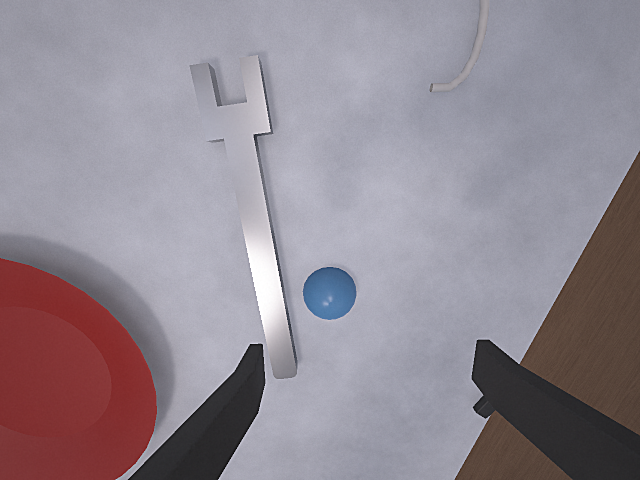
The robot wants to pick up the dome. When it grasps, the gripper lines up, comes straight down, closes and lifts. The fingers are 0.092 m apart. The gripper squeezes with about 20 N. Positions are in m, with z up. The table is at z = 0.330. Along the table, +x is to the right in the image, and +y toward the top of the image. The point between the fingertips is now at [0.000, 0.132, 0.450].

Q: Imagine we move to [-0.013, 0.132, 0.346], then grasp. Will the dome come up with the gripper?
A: No
